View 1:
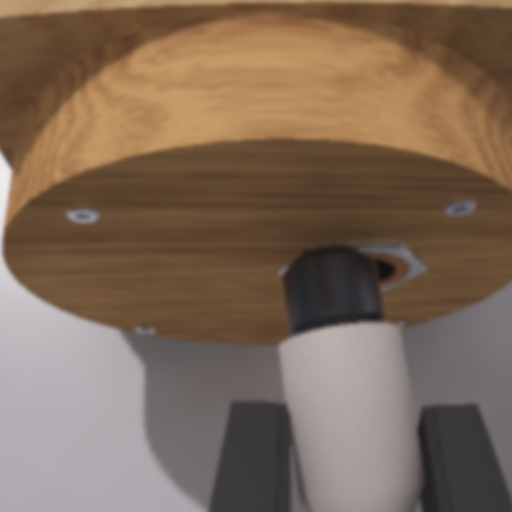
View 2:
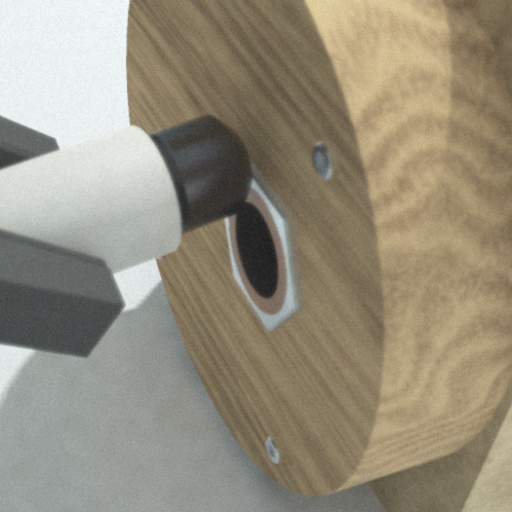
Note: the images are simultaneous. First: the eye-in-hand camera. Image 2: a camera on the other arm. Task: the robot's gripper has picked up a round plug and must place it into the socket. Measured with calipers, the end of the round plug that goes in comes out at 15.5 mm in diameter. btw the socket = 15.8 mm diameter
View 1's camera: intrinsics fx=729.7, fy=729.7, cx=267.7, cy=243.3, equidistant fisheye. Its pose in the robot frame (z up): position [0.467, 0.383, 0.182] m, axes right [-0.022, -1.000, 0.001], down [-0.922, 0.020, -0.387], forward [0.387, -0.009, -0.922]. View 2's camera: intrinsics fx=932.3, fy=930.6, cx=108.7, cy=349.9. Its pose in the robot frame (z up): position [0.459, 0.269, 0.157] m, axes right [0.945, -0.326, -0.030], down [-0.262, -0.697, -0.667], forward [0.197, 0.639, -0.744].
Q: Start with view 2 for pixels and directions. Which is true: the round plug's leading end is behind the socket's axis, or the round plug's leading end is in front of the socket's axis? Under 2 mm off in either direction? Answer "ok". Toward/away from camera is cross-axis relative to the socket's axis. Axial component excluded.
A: in front
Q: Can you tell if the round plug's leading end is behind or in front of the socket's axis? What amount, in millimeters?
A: in front, 5 mm
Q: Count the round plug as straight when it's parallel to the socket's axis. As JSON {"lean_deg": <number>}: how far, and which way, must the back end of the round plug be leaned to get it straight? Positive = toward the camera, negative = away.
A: {"lean_deg": -2.6}
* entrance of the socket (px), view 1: (353, 273)
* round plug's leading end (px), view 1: (326, 256)
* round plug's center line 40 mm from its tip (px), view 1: (363, 502)
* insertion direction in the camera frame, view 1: [-0.02, -0.92, 0.39]
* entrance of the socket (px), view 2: (256, 250)
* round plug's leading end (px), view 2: (233, 160)
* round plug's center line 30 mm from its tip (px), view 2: (50, 225)
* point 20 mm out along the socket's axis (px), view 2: (137, 281)
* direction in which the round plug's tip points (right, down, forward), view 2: [0.90, -0.36, 0.23]
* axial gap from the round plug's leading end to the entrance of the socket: 2 mm
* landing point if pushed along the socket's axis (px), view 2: (246, 157)
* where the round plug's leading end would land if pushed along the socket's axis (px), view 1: (325, 244)
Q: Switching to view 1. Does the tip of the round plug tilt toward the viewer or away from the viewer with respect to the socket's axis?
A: toward
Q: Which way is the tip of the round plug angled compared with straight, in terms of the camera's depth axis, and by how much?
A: Toward the camera, 3.2°
